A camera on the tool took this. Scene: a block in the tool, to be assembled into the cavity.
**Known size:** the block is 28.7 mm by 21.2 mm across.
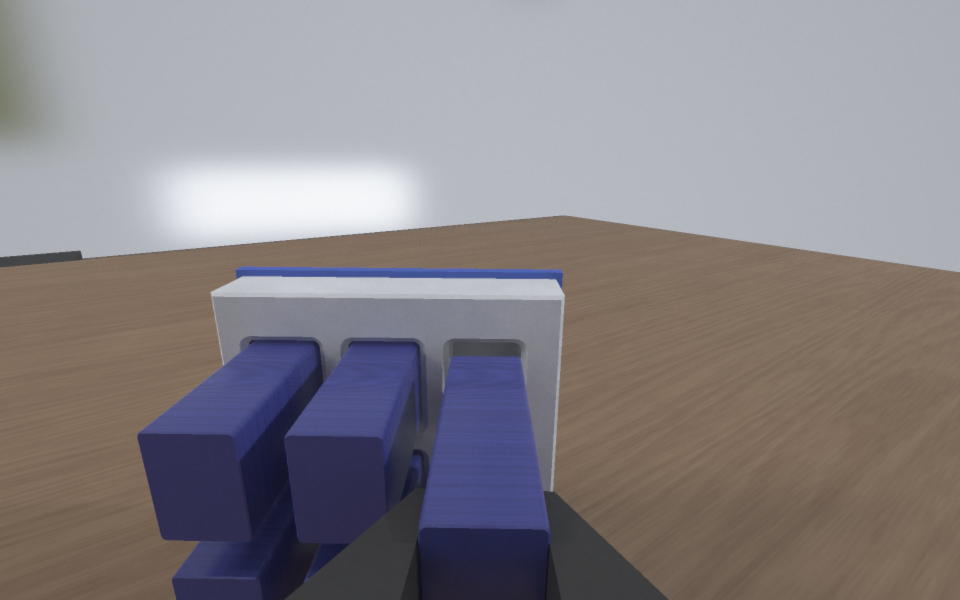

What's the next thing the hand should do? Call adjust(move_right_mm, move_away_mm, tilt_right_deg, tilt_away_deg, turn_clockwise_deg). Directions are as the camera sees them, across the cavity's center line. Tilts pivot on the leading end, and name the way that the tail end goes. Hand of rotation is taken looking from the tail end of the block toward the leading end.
adjust(-0.3, 0.1, 0, 0, 0)
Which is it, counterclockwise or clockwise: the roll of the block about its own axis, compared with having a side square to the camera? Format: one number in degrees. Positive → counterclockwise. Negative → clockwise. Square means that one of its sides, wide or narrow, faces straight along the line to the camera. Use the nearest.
0
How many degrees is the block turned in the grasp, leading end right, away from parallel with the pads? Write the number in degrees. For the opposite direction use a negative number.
-1
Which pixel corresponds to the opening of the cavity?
(484, 388)
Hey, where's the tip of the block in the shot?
(485, 399)
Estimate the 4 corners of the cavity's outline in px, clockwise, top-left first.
(448, 344), (521, 345), (518, 431), (449, 430)
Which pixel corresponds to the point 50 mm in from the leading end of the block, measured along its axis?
(484, 523)
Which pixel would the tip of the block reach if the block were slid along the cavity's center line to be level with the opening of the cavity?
(485, 388)
